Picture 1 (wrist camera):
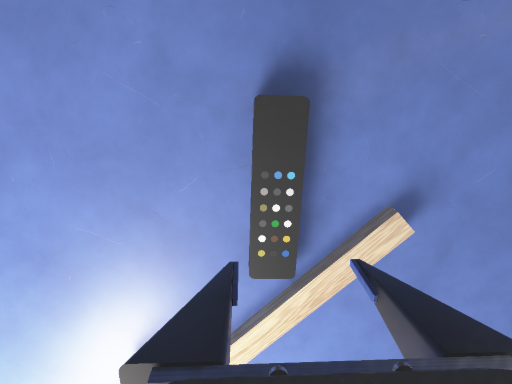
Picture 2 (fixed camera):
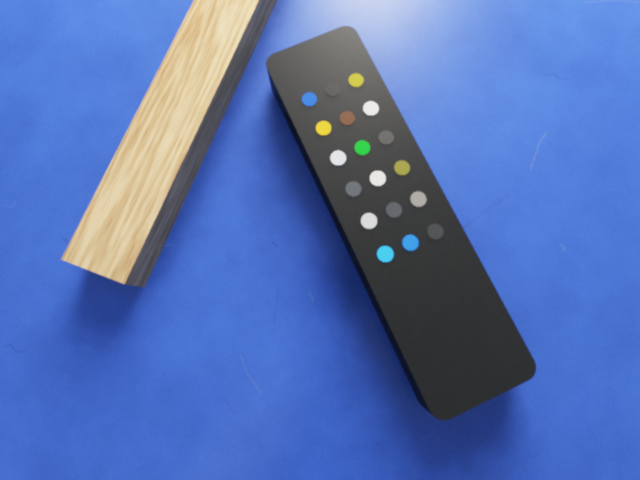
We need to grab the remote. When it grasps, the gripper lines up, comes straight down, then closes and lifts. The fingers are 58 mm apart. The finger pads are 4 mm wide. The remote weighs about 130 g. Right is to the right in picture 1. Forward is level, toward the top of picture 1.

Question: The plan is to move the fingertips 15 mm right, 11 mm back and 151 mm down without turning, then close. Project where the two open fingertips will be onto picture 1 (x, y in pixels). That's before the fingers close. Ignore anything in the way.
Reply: (256, 194) and (313, 193)

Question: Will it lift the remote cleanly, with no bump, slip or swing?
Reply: No.

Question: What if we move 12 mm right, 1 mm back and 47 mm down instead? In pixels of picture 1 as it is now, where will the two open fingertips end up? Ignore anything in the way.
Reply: (257, 228) and (343, 227)

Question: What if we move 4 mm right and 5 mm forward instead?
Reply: (245, 255) and (357, 252)

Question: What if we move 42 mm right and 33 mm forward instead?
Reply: (322, 203) and (438, 201)

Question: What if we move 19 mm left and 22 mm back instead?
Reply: (202, 300) and (310, 298)
